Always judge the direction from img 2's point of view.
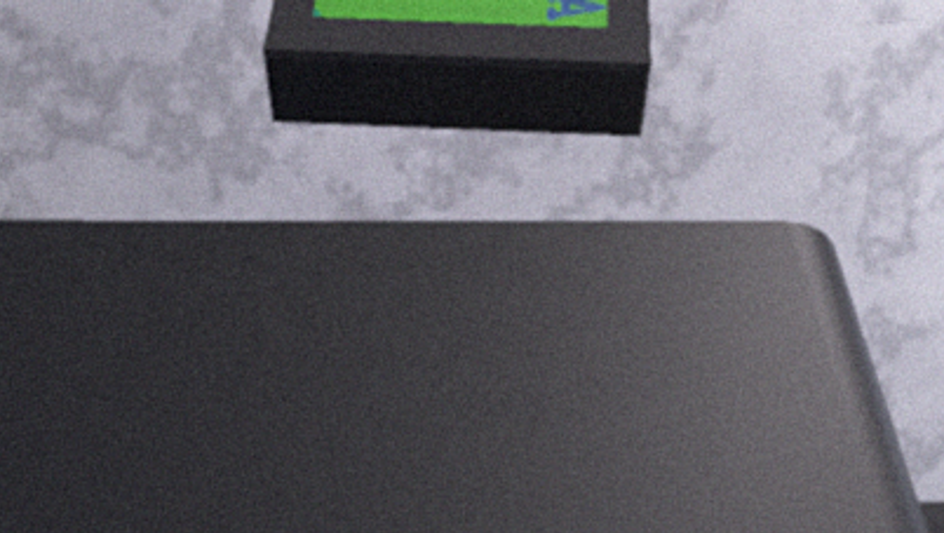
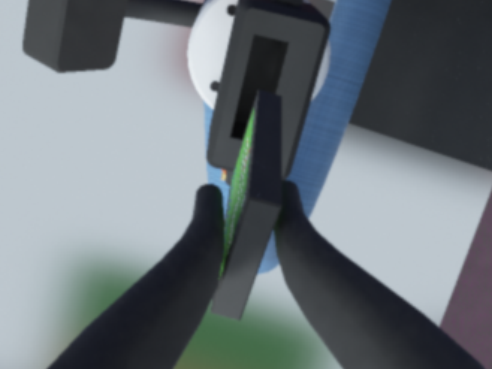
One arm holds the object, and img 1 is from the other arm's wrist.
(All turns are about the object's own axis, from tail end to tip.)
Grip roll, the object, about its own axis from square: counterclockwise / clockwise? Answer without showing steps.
Clockwise
